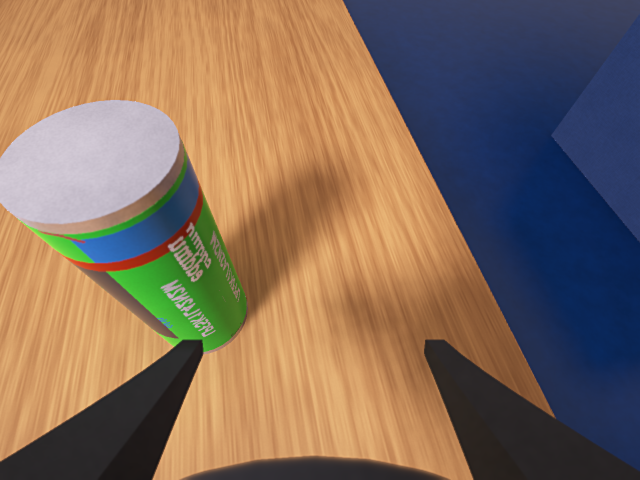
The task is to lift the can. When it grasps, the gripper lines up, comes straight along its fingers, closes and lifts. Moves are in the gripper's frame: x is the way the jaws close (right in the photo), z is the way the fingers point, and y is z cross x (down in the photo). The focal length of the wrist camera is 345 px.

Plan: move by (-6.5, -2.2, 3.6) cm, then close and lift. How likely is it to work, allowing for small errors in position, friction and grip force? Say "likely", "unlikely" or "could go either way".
likely

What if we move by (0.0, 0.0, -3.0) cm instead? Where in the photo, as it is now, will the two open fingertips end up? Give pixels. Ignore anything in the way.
(164, 418) and (461, 417)

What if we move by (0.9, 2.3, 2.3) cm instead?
(246, 361) and (423, 361)
